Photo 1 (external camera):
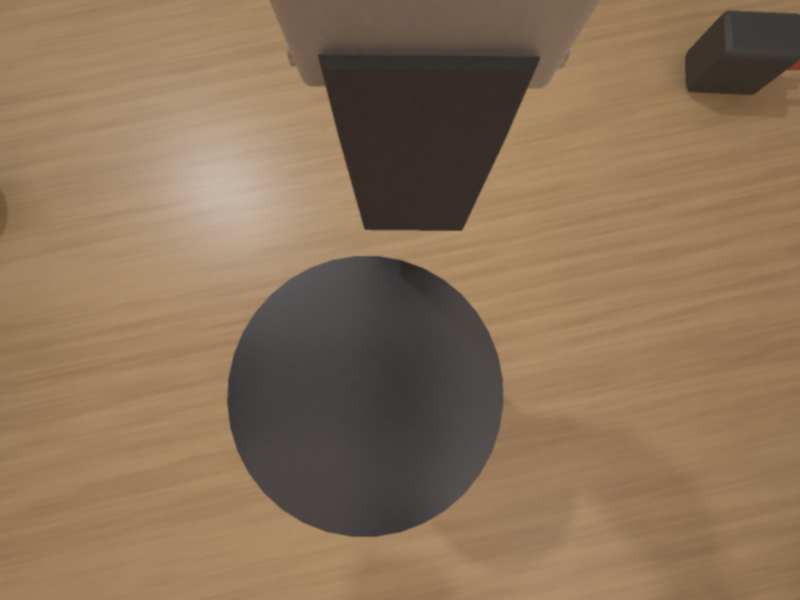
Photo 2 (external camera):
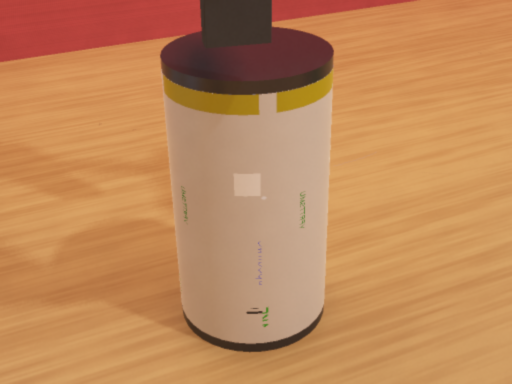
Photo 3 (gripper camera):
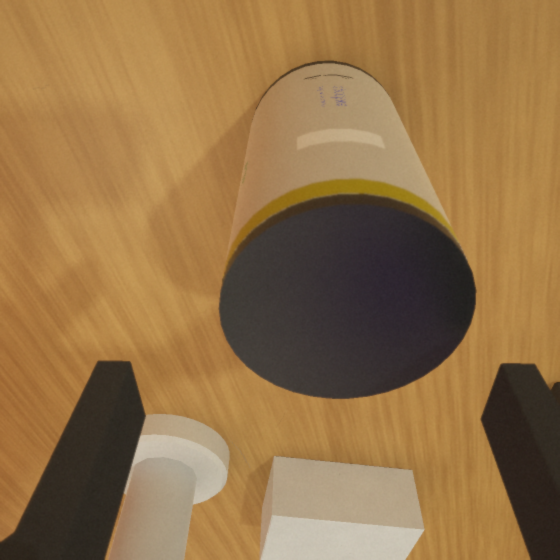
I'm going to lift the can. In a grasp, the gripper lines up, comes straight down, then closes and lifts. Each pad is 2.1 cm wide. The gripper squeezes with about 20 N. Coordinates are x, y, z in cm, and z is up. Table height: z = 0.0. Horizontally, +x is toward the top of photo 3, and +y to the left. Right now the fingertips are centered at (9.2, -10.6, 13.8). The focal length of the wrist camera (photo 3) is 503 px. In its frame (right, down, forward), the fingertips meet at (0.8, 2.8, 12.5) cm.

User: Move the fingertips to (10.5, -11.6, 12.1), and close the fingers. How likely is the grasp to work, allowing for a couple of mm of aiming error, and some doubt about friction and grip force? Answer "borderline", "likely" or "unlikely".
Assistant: borderline

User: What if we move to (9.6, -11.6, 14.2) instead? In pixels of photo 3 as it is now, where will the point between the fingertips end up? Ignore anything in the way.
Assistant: (355, 396)

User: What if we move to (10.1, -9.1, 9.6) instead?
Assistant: (259, 265)

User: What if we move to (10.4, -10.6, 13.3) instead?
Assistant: (314, 341)

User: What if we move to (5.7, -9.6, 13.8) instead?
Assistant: (274, 471)
